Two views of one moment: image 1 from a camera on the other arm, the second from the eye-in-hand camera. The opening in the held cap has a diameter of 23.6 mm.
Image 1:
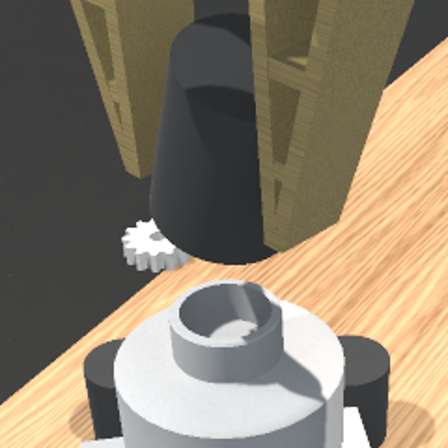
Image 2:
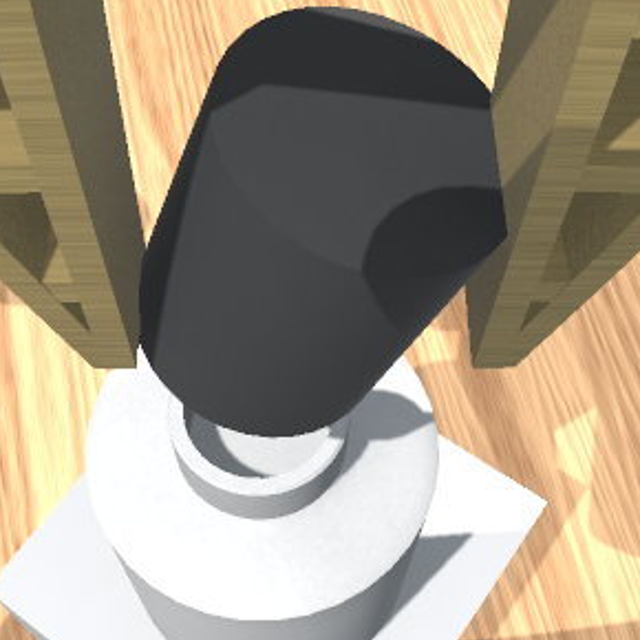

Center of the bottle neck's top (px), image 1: (225, 310)
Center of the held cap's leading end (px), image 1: (222, 211)
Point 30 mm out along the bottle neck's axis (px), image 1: (216, 172)
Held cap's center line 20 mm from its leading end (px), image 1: (240, 125)
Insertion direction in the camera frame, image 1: [0.03, 0.73, 0.68]
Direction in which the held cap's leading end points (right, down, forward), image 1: [-0.19, 0.55, 0.81]
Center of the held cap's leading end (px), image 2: (260, 316)
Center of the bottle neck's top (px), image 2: (258, 407)
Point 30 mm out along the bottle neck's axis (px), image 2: (249, 280)
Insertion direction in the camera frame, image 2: [-0.01, 0.49, 0.87]
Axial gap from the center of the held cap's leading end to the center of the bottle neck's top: 22.4 mm
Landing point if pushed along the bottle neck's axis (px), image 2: (265, 406)
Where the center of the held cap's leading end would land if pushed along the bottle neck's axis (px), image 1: (229, 312)
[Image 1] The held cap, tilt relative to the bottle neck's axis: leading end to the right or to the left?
Left
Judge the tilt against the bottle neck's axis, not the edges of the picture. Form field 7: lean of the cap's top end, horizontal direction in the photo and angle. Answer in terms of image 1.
Right, 12°
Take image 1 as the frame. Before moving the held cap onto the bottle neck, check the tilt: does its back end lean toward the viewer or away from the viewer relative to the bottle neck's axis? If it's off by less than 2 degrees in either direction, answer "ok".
Toward
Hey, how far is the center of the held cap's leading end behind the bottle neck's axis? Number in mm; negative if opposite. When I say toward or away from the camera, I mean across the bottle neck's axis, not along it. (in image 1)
-0.6
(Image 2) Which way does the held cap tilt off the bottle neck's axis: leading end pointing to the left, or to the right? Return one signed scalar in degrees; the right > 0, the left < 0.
-18
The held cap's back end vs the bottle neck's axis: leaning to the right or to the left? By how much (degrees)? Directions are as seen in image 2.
18 degrees right
